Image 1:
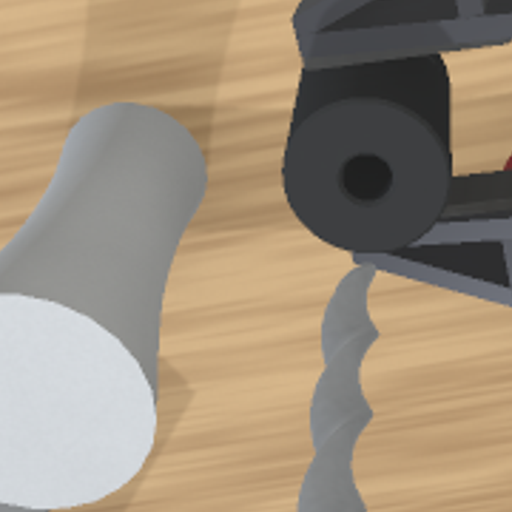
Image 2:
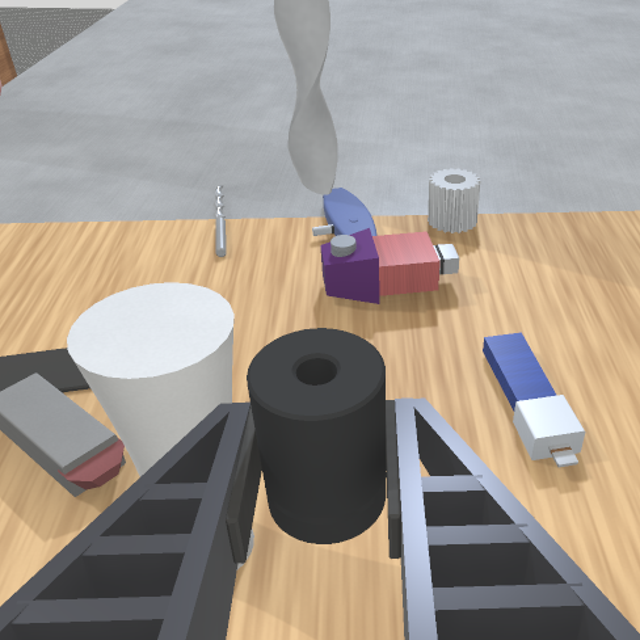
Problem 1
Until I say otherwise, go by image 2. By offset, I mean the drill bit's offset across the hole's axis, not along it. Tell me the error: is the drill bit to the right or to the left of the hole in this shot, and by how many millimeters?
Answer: To the right, 1 millimeter
